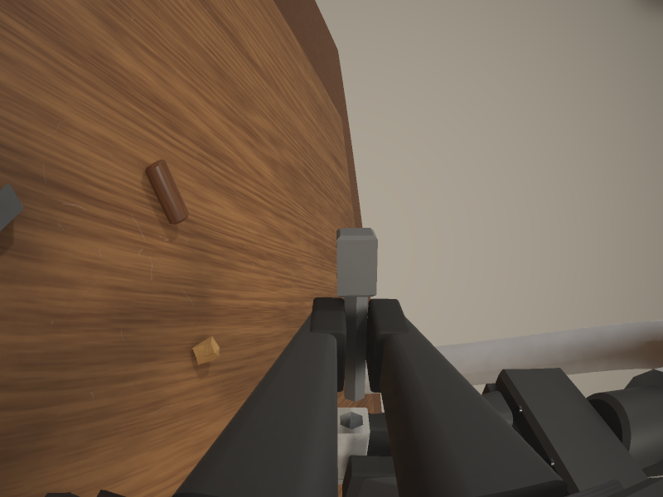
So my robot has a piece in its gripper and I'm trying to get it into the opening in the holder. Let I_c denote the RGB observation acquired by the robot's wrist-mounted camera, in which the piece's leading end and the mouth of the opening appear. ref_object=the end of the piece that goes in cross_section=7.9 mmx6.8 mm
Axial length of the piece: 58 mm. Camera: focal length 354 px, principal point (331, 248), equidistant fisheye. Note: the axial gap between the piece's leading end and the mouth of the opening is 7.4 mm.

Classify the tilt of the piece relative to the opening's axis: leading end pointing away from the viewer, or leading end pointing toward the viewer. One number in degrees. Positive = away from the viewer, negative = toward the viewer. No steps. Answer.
0
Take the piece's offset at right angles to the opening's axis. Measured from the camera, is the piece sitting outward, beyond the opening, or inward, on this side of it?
Outward
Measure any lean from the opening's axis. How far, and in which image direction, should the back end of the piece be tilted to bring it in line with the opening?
3° to the right
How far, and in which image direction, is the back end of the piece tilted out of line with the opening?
3° to the left
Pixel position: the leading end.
(354, 394)
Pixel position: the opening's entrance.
(351, 420)
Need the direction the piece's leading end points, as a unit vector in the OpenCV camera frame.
[0.02, 0.96, 0.28]
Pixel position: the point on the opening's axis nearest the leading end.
(352, 404)
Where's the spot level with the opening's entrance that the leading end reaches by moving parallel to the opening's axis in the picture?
(352, 409)
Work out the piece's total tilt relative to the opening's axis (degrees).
3
